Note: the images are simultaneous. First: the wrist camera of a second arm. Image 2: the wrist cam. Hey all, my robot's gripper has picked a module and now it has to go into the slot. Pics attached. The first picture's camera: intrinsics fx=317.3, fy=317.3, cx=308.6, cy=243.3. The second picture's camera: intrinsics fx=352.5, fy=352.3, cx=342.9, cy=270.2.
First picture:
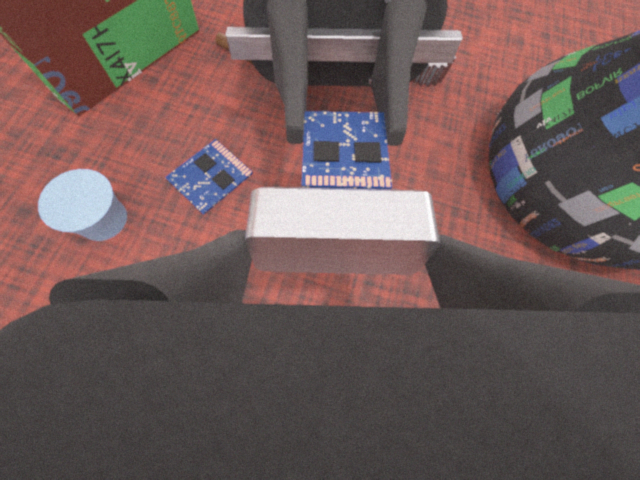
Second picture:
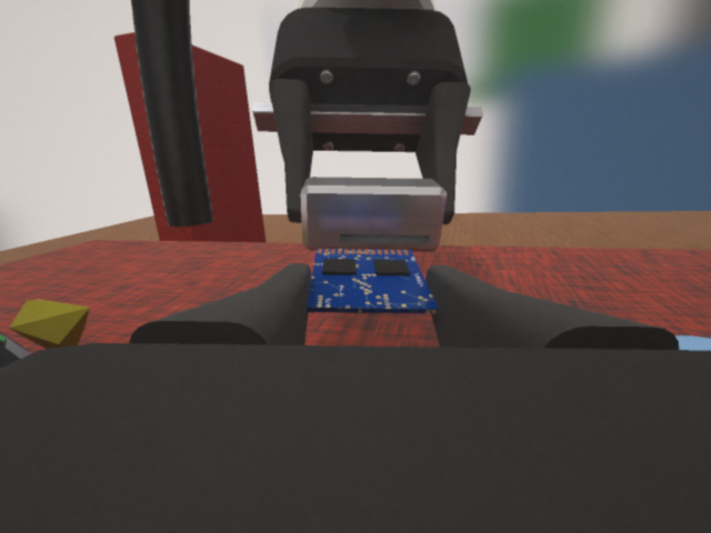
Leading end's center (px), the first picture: (346, 188)
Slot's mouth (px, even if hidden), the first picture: (322, 218)
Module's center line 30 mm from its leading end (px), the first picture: (344, 121)
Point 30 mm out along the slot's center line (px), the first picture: (323, 144)
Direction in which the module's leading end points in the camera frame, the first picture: [-0.03, 0.89, -0.45]
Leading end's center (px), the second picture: (363, 251)
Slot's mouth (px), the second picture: (384, 239)
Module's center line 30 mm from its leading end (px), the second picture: (370, 301)
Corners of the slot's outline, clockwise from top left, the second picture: (339, 234), (430, 235), (429, 243), (339, 242)
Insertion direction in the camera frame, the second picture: [0.00, -0.43, 0.90]
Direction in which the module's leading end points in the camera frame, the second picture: [0.00, -0.43, 0.90]
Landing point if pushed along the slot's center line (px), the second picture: (362, 238)
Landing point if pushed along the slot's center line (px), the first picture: (347, 218)
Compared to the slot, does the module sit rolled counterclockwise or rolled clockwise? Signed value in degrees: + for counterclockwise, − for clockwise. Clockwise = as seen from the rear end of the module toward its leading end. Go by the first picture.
0.0
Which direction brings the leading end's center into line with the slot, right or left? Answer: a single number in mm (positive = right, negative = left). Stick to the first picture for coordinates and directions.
-7.7
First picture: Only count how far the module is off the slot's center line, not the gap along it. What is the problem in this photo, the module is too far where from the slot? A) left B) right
B
